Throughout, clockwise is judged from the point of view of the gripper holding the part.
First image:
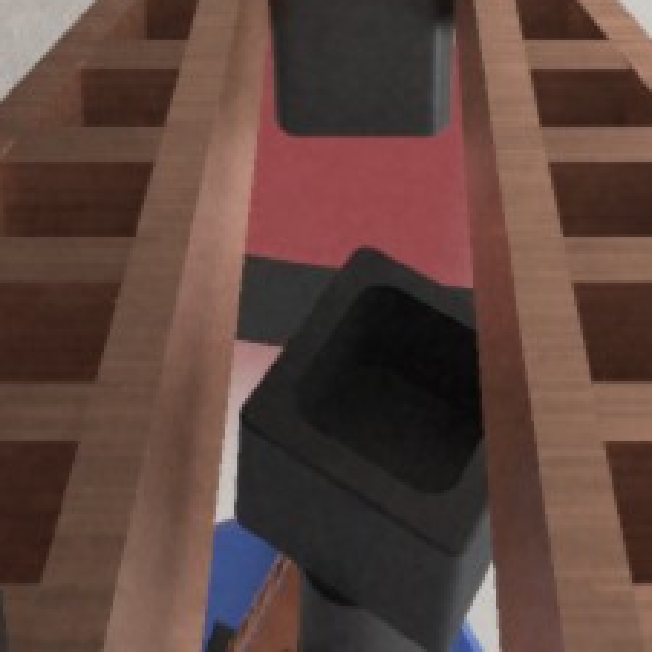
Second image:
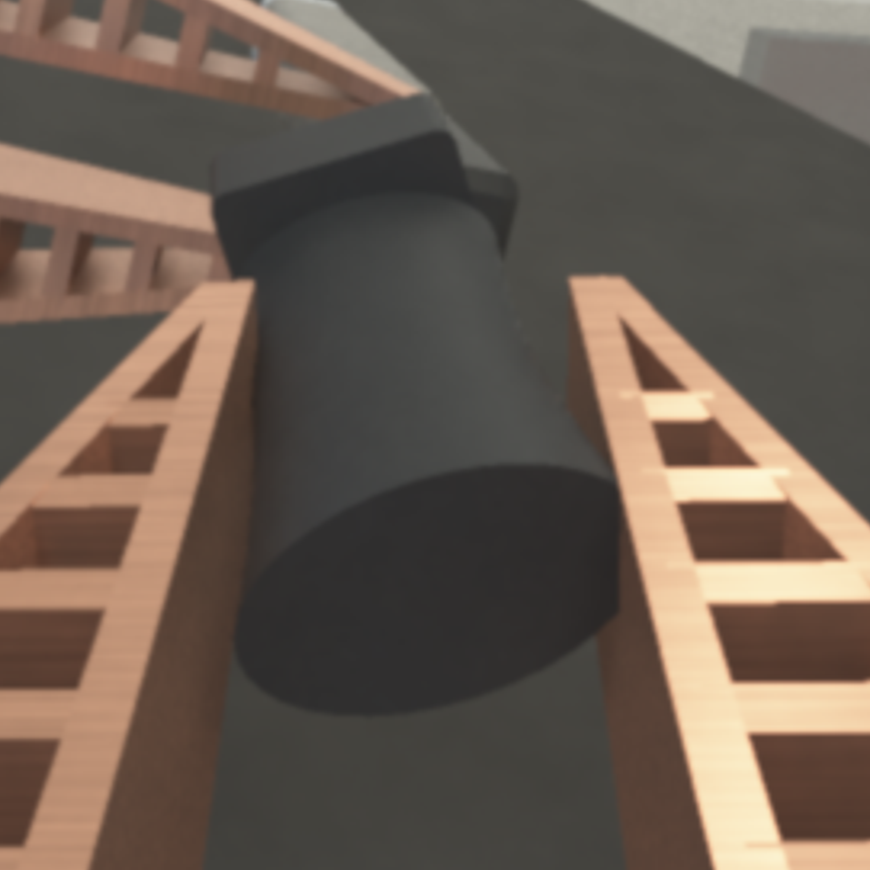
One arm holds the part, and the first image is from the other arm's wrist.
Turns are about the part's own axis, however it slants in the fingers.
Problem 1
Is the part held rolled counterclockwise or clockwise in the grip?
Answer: counterclockwise
